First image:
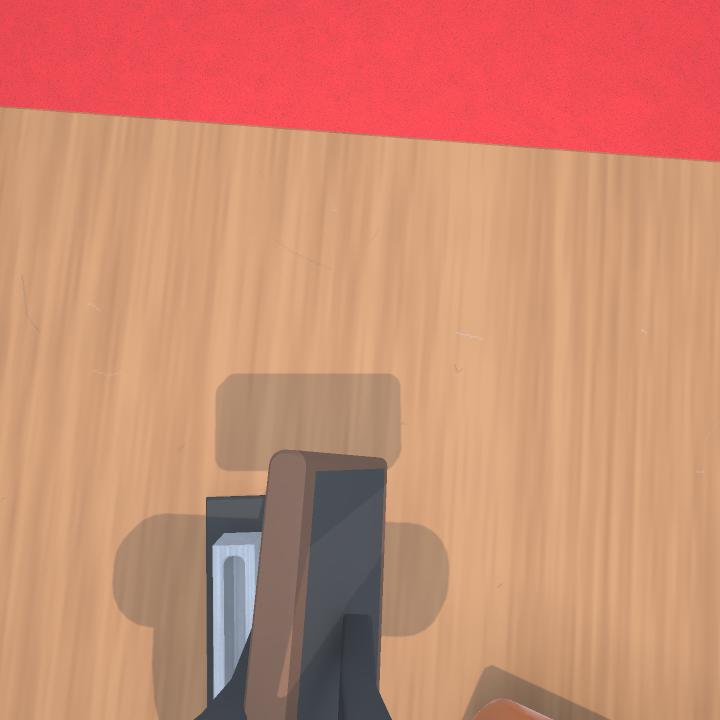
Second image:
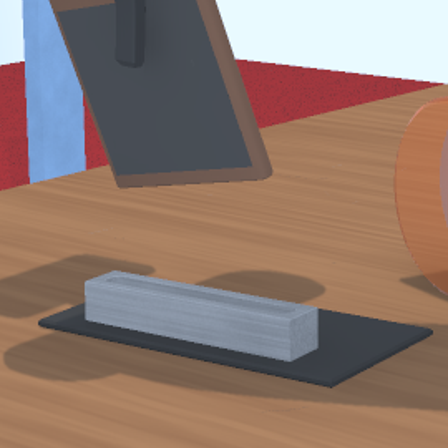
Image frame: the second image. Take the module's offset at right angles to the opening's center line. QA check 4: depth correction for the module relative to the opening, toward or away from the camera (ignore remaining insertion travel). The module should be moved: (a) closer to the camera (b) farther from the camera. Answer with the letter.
a

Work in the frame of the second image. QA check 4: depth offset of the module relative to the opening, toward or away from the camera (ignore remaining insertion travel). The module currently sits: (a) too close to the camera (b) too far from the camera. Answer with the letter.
b

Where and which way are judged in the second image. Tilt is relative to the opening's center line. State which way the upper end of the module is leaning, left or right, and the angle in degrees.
Left, 18 degrees

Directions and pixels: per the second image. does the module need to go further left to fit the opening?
no

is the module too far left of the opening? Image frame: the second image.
yes

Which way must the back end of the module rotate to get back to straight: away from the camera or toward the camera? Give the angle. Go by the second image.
Away from the camera, 5°

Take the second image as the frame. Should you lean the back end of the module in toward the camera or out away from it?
away
